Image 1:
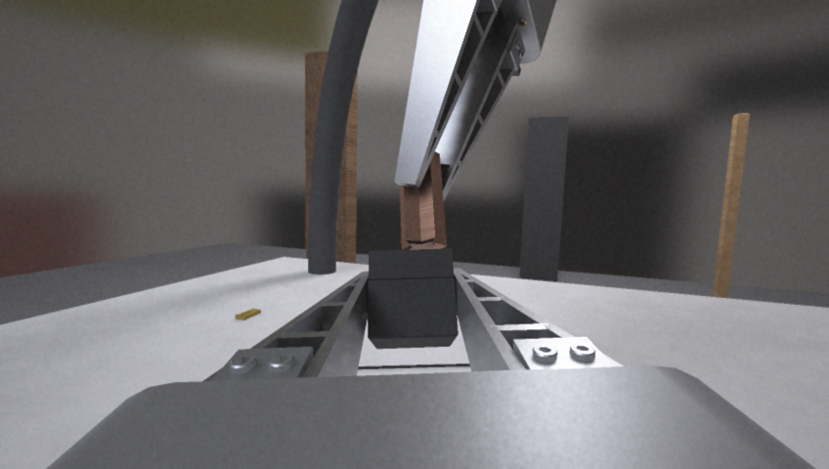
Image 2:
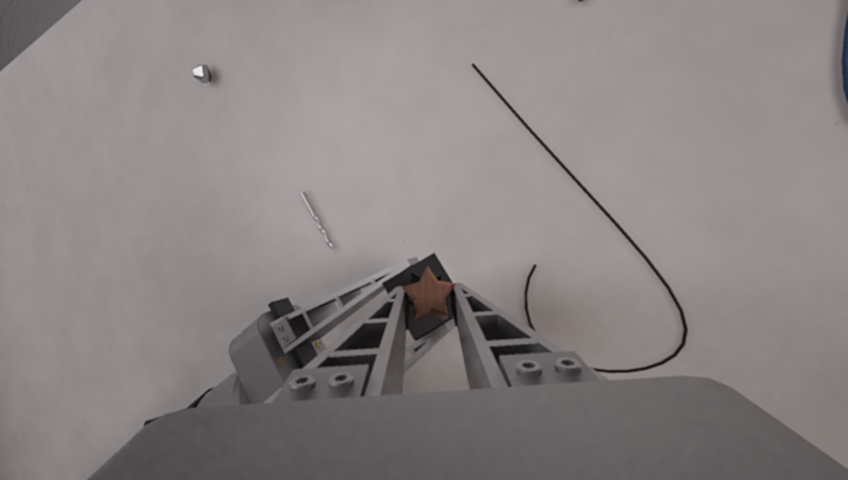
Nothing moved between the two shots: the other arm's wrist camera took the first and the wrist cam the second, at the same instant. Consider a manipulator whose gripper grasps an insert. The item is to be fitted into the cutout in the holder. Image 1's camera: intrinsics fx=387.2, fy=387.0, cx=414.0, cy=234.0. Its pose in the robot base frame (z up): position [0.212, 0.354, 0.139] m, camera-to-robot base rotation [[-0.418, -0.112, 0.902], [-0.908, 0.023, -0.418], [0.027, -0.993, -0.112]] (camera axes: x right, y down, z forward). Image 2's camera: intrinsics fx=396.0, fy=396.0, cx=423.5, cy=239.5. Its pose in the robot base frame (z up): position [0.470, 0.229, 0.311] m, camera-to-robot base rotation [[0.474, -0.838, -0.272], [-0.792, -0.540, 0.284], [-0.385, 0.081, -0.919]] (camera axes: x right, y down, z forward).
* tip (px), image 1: [423, 247]
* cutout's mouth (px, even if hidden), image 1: [410, 262]
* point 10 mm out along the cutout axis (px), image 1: [410, 243]
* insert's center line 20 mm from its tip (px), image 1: [421, 211]
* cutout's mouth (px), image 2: [424, 294]
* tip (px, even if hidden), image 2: [430, 303]
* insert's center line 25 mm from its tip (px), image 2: [429, 300]
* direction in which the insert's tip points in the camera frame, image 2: [0.02, 0.23, 0.97]
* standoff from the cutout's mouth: 7 mm
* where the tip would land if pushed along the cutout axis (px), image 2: [429, 305]
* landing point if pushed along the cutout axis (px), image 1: [423, 261]
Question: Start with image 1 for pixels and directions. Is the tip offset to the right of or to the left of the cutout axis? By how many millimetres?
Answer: 6 mm right
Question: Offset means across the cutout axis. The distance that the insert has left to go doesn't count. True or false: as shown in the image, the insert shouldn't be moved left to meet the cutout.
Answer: False
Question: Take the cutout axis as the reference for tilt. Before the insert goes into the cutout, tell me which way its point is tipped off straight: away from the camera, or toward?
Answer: Away
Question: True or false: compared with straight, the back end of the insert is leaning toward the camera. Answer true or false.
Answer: true
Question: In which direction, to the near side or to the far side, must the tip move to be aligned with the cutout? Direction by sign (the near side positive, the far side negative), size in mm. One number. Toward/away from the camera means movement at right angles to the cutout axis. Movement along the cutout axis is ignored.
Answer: 0
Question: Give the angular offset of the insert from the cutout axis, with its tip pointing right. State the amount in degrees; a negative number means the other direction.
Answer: 0
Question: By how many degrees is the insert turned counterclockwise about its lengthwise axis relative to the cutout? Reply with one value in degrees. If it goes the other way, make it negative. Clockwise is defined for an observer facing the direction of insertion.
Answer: -27
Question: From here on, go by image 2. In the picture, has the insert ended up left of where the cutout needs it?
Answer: No
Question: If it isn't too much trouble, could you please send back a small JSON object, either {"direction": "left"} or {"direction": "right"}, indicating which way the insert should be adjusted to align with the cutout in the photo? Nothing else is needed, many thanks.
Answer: {"direction": "left"}
